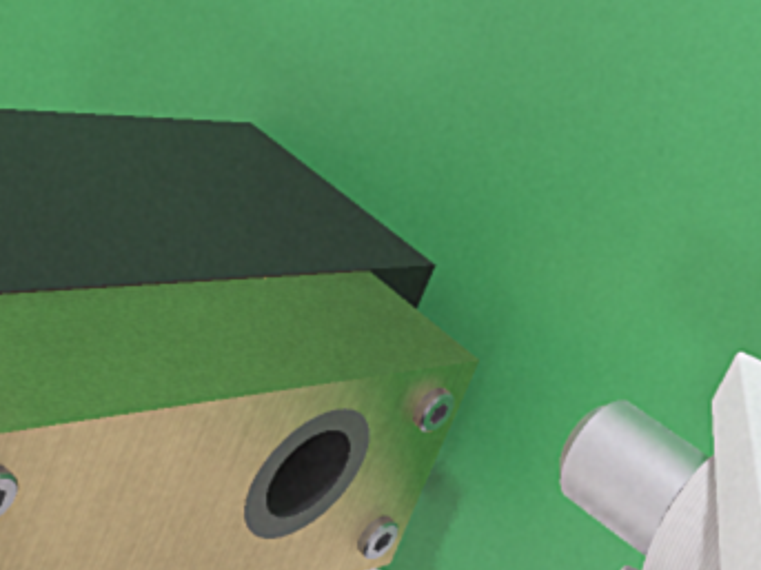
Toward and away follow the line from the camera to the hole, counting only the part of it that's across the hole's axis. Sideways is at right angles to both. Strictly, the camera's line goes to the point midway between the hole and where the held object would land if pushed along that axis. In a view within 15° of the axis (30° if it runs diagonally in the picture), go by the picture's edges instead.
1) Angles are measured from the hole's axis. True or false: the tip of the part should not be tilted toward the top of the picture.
False

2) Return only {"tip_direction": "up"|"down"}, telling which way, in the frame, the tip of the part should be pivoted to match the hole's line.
{"tip_direction": "up"}

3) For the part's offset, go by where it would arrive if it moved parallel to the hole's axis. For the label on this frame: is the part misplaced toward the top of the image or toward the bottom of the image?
Top

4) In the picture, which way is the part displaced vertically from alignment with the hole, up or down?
Up
